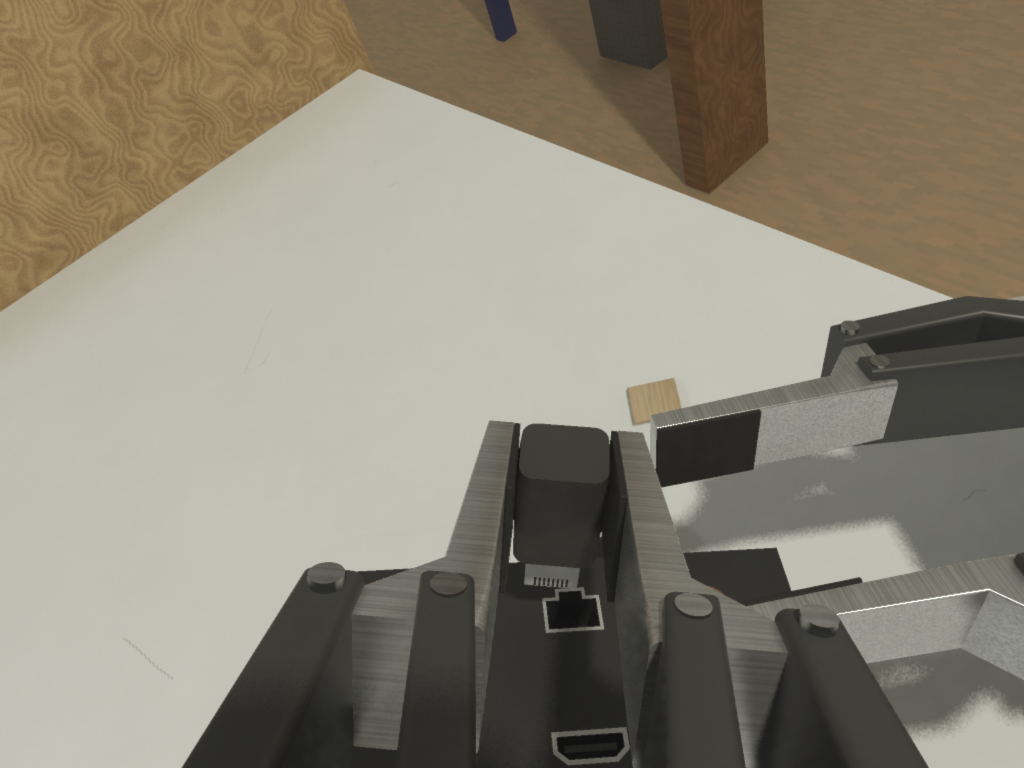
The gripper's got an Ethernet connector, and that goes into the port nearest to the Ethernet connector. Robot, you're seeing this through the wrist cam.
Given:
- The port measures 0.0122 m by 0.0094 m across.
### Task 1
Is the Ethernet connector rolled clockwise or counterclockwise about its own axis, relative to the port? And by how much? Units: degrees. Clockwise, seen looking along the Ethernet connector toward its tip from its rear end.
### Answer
9° clockwise
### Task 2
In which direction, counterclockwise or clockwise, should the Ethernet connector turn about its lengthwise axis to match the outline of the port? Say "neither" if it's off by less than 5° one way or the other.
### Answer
counterclockwise
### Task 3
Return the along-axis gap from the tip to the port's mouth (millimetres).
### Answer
15
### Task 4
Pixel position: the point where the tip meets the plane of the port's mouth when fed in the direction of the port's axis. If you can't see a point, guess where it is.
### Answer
(547, 604)
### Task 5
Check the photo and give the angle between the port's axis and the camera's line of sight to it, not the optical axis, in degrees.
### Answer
26
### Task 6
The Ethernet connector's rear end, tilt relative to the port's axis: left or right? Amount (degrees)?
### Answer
0°
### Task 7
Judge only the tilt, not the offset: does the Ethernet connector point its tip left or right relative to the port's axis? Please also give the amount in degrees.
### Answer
0°
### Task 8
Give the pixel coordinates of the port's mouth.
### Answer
(572, 613)
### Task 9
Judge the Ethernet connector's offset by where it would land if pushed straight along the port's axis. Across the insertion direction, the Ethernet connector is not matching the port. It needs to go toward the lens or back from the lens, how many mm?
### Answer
Toward the lens, 1 mm.
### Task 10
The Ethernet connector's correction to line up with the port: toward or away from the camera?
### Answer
Toward
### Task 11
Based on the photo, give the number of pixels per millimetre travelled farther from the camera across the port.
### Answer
3.9
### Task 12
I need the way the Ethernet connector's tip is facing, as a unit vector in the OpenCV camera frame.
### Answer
[-0.02, 0.67, 0.74]
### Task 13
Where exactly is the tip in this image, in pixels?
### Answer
(551, 573)
